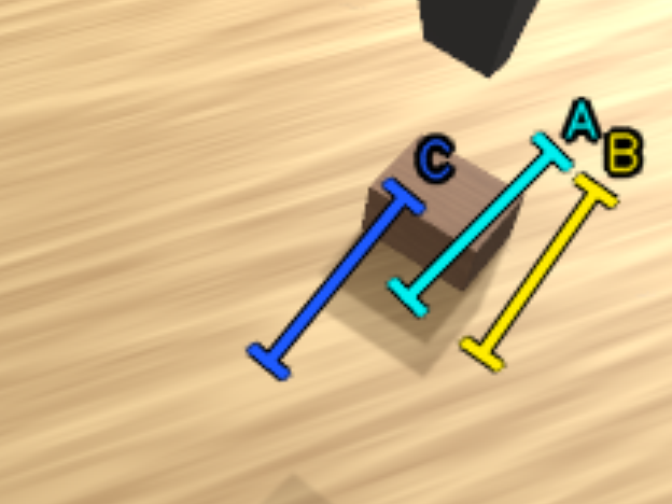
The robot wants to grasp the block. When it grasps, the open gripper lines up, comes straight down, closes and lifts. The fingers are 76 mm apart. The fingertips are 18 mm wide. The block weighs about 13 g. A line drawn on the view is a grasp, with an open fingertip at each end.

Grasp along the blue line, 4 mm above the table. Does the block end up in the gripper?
No.
